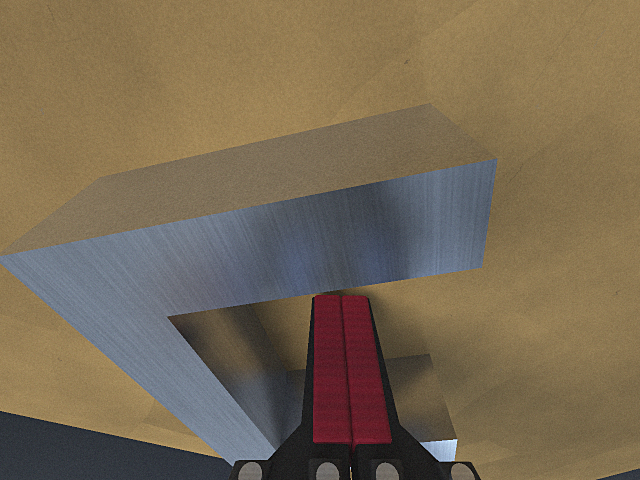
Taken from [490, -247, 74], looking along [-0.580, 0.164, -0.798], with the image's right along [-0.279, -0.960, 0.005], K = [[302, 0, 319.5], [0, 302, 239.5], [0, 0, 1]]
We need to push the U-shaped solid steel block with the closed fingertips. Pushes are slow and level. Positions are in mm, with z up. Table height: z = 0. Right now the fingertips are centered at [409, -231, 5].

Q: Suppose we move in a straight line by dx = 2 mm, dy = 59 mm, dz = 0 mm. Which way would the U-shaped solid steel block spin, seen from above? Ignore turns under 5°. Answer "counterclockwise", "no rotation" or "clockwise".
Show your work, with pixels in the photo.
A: The push goes from [339, 311] to [183, 336].
In the photo, it goes mostly left.
The center of mass is at [279, 349]. Projected to the push's height, it's at [282, 322].
The push's line passes through the center of mass.
Pushing left, through the center of mass, slides it with almost no turn.
Answer: no rotation
